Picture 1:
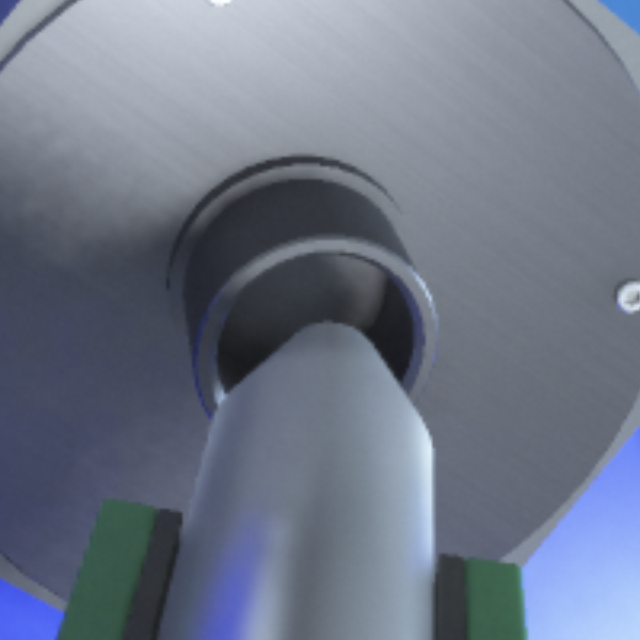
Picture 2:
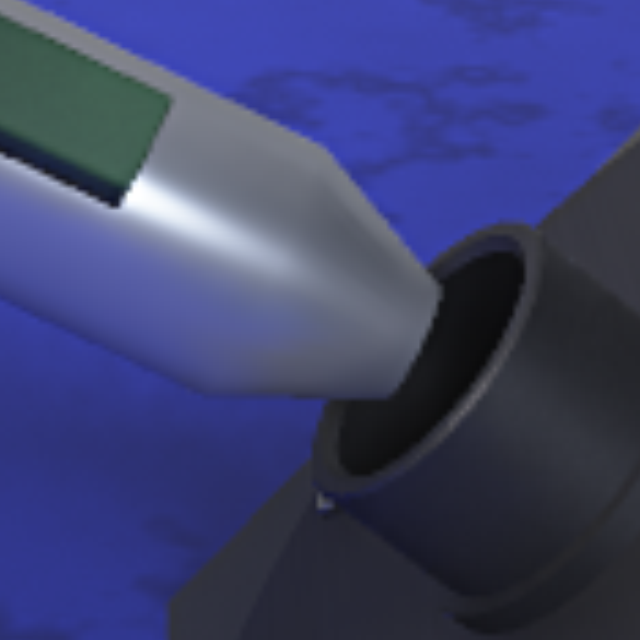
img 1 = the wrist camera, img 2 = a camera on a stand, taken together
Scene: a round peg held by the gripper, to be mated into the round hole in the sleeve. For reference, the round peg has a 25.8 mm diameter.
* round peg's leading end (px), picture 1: [331, 361]
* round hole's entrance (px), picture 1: [318, 353]
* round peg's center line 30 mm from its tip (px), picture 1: [305, 566]
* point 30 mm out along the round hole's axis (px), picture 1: [375, 523]
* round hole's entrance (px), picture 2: [421, 355]
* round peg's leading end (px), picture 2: [412, 342]
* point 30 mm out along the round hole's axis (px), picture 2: [179, 166]
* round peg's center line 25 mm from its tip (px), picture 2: [171, 227]
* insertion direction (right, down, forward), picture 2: [0.75, 0.58, 0.32]
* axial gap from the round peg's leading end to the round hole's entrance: 1.9 mm
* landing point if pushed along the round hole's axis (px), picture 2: [428, 354]
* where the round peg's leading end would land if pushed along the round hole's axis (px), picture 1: [328, 352]

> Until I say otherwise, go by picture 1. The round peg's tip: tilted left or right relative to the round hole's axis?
right

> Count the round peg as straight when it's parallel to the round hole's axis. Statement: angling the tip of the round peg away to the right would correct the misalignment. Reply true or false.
false
